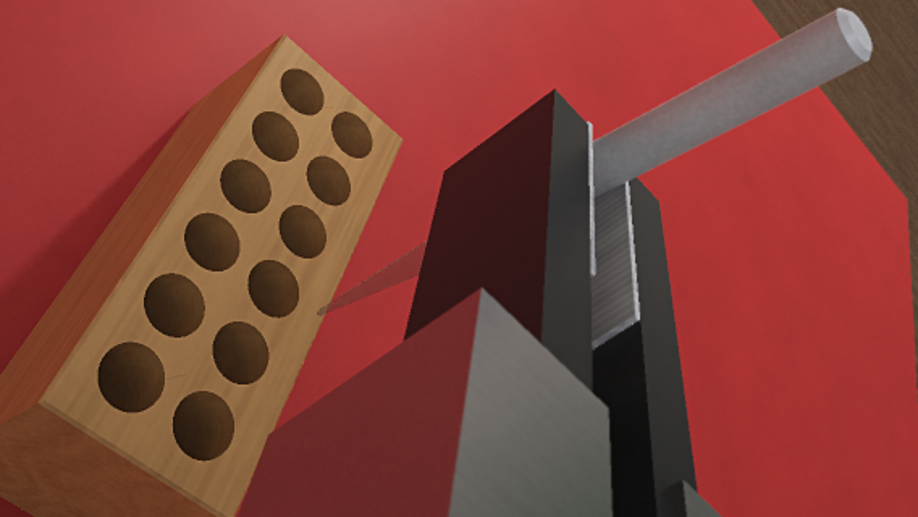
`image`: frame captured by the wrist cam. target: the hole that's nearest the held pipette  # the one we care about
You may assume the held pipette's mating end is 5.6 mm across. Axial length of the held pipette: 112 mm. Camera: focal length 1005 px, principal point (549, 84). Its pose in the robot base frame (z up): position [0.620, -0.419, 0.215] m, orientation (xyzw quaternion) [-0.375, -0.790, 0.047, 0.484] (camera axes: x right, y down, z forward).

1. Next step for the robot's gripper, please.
It's lined up and straight, so guide it straight in.

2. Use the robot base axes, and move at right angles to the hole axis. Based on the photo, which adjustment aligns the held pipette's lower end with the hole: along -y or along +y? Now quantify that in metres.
0.000 m

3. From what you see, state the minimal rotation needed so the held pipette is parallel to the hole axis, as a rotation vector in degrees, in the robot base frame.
[0, 0, 0]

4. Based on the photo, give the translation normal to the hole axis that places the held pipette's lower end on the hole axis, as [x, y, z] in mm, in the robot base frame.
[-0.8, 0.2, 0.0]

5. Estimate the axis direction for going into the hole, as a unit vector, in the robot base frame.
[0.00, 0.00, -1.00]
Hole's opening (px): (241, 352)
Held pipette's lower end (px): (319, 312)
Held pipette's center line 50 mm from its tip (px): (510, 213)
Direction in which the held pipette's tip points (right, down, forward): [-0.73, 0.44, 0.53]
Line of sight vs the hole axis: 36.5°
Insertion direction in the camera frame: [-0.73, 0.44, 0.53]
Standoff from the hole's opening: 0.026 m
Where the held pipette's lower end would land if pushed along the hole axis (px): (238, 354)
